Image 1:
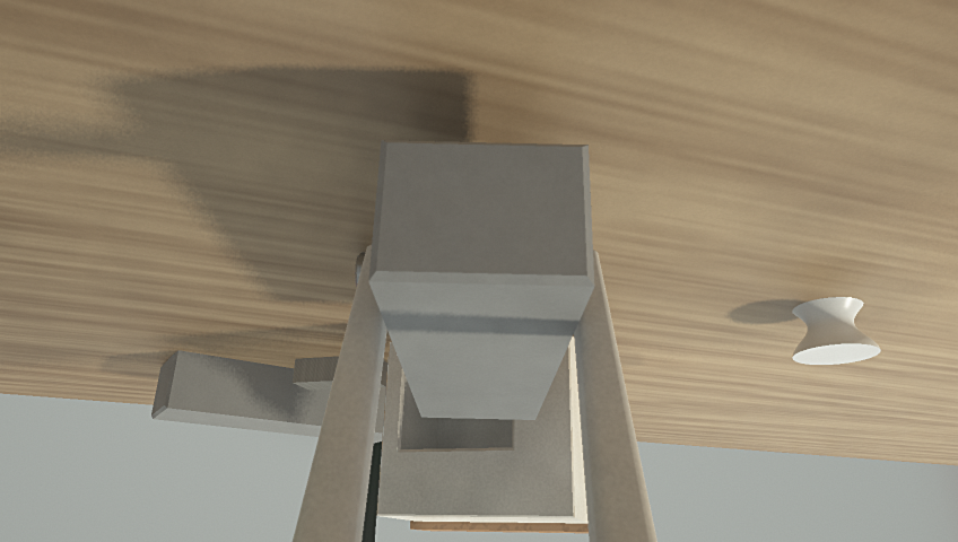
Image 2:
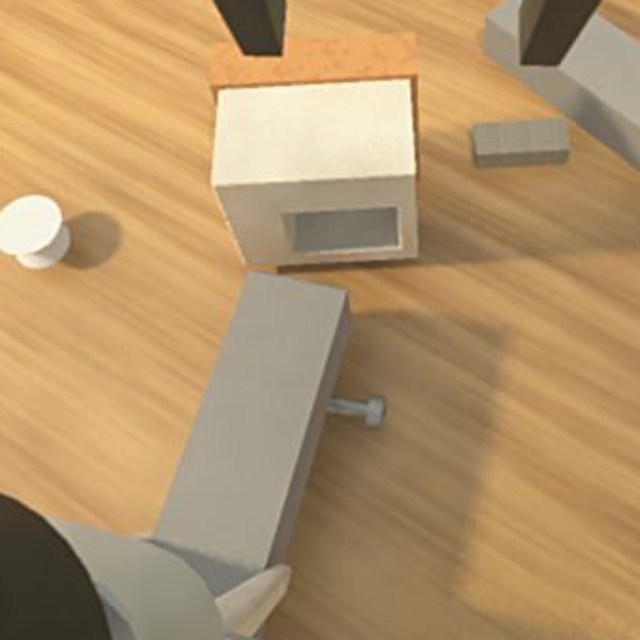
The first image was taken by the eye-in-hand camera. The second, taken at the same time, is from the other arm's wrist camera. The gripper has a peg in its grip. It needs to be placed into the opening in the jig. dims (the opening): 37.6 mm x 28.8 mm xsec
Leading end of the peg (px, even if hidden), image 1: (479,378)
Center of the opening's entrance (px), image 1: (455,403)
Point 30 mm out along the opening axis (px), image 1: (424,382)
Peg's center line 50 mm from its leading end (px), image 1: (480,327)
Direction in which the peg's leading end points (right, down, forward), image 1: [0.00, 0.38, 0.92]
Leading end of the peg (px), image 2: (303,292)
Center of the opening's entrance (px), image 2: (343,232)
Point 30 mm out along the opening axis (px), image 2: (344,313)
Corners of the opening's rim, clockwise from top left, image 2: (282,214), (396,208), (399,248), (294,254)
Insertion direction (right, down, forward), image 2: [-0.04, -0.84, 0.54]
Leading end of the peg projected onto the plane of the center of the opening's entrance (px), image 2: (304,238)
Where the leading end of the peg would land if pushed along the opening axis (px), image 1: (496,393)
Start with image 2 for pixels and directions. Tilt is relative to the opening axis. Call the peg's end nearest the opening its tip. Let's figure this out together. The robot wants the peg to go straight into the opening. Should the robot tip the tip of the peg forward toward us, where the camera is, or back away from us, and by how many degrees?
Back away from us, 2.0 degrees.
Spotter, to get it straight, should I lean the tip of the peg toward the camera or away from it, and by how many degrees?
Away from the camera, 2.0°
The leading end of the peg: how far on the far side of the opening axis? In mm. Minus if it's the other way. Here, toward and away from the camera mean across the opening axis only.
4.3
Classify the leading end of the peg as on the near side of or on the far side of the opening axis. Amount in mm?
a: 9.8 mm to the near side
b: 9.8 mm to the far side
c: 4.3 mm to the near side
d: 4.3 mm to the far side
d
